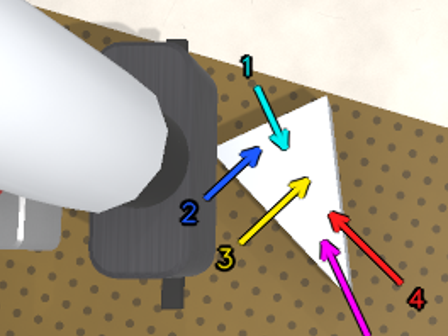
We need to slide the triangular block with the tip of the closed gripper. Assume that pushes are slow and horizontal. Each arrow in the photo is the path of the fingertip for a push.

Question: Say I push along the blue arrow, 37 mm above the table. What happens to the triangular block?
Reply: It slides, and turns clockwise by about 30° (seen from above).
